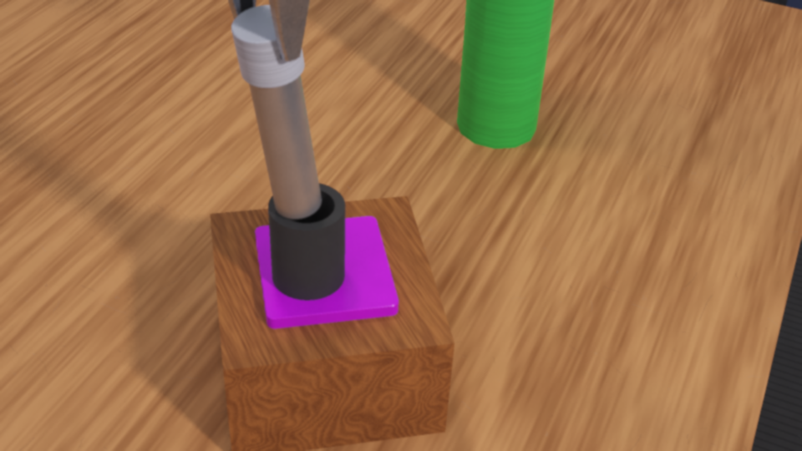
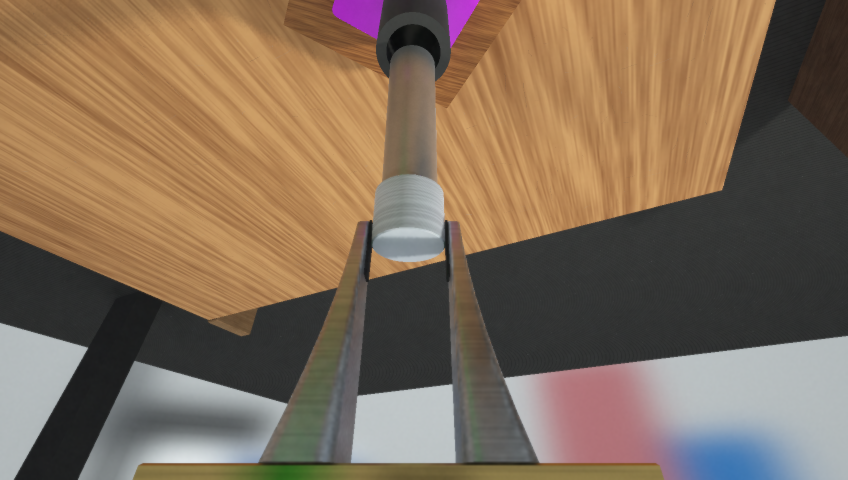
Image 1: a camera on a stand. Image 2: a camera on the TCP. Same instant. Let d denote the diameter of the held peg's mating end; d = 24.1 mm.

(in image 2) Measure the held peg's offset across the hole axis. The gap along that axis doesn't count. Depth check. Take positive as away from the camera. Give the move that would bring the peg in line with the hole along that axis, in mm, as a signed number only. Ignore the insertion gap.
-4.9
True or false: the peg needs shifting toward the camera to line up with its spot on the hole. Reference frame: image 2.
True
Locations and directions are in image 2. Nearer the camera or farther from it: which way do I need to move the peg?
Nearer the camera.
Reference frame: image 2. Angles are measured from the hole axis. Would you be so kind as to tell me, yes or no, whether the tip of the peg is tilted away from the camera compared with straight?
No
